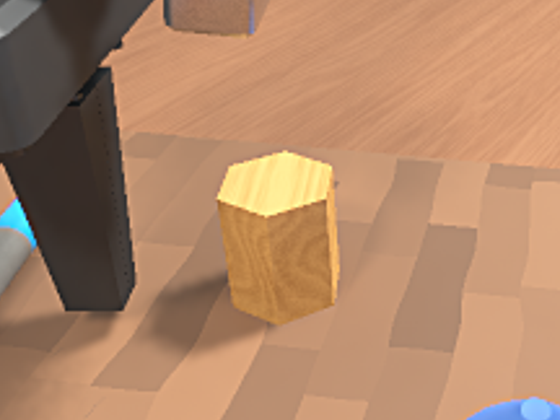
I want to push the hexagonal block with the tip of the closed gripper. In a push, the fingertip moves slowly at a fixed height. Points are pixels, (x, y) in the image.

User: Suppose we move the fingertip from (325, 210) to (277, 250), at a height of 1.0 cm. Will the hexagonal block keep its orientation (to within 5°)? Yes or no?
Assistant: No
